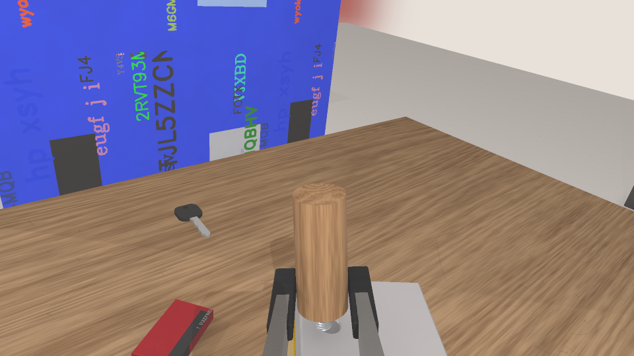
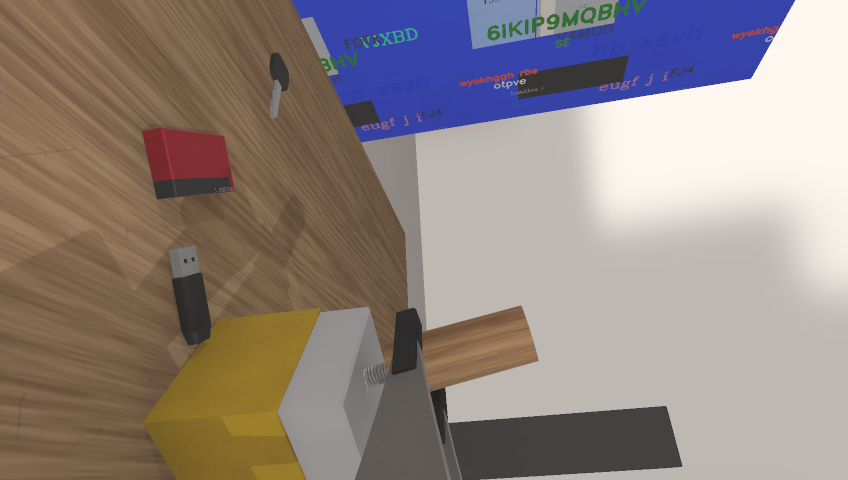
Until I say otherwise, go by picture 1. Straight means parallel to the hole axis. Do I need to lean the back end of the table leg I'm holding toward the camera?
Yes.

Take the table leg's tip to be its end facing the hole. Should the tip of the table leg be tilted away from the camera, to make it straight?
Yes

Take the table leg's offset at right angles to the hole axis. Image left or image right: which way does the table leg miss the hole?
Image left

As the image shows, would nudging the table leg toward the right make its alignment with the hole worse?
No

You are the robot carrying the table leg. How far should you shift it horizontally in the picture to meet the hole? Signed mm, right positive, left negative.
+3.3 mm

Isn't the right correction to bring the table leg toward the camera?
No

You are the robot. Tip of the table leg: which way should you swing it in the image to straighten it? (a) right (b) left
b

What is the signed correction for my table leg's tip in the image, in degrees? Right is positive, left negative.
-8.4°

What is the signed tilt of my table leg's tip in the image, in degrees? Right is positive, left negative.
8.4°
